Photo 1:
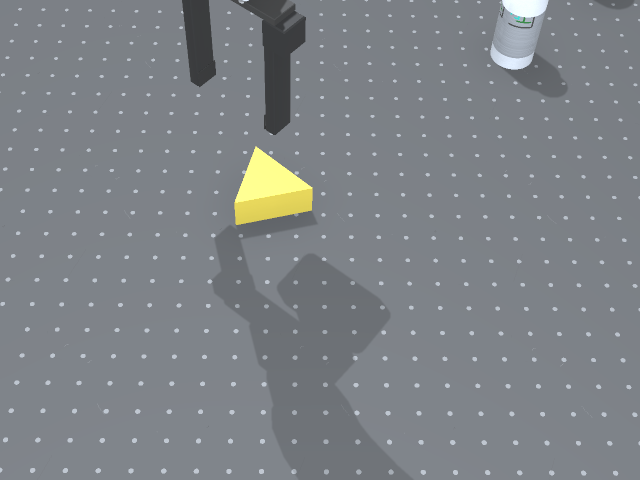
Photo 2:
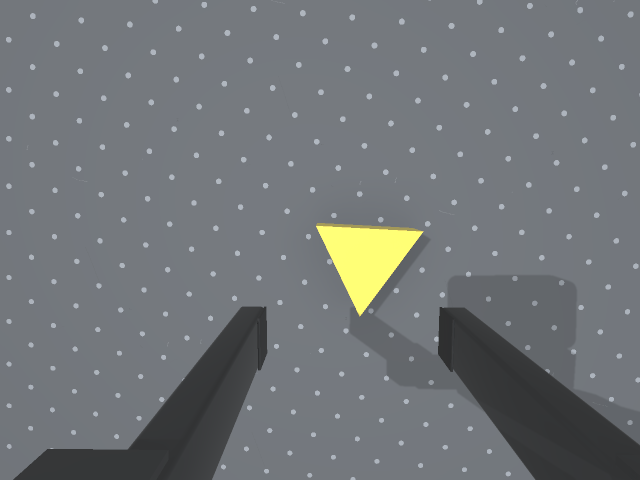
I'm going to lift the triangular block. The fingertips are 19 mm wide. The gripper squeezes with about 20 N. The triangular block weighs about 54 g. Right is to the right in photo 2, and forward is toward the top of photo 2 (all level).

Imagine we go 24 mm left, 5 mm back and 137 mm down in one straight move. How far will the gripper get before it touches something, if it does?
About 96 mm
